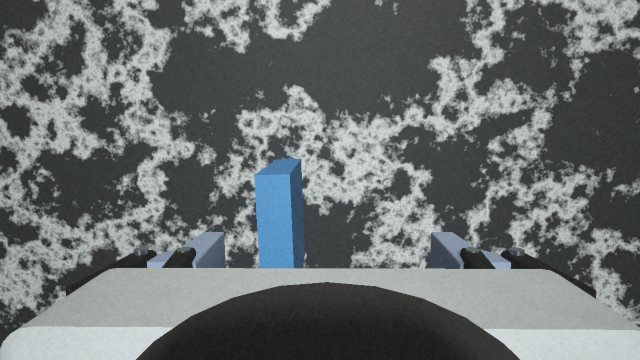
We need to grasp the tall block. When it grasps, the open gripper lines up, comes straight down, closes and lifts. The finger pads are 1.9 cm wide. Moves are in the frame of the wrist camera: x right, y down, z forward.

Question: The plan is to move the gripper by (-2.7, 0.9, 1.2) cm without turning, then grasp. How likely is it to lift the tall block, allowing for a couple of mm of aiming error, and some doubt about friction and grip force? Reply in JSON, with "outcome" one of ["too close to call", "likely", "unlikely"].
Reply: {"outcome": "likely"}

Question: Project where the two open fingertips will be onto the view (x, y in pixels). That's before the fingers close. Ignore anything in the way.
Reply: (174, 266) and (364, 267)

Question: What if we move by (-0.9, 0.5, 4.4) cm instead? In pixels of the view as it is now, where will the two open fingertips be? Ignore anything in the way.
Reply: (228, 246) and (389, 246)

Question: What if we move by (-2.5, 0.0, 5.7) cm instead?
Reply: (208, 233) and (358, 233)

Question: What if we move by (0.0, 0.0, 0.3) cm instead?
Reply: (227, 250) and (427, 251)

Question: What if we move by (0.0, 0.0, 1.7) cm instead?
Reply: (234, 245) and (419, 245)

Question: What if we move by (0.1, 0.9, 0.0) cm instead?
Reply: (227, 272) and (432, 273)

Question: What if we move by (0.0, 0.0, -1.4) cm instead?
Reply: (215, 259) and (441, 260)
